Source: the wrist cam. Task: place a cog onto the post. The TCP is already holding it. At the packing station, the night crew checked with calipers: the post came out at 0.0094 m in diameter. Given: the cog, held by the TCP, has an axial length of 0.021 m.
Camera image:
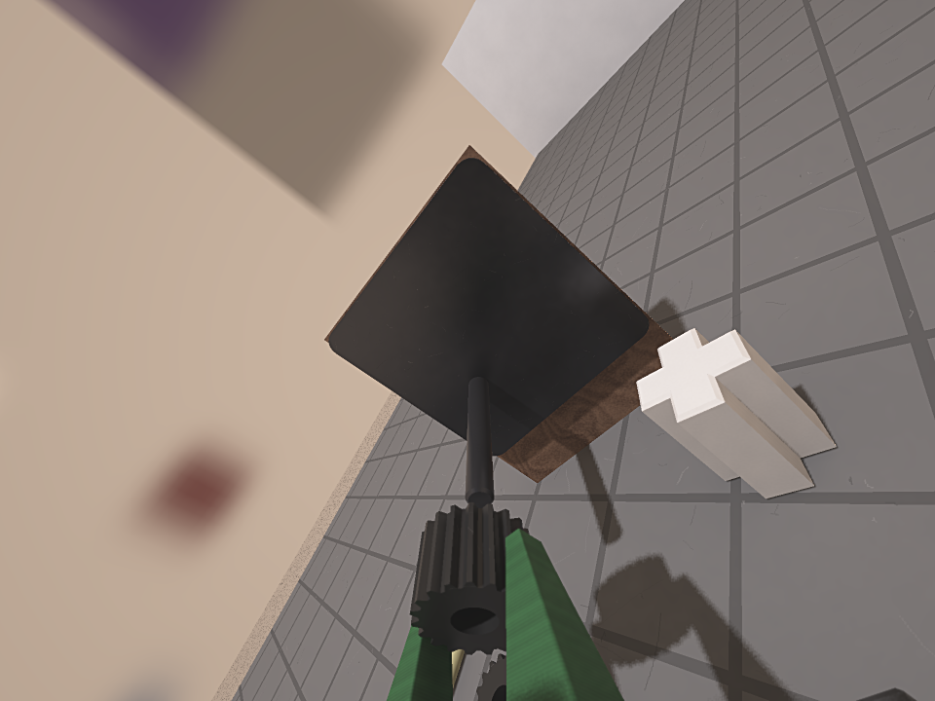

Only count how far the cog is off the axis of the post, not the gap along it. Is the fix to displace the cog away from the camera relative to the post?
Yes
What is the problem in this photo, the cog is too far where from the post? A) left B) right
A
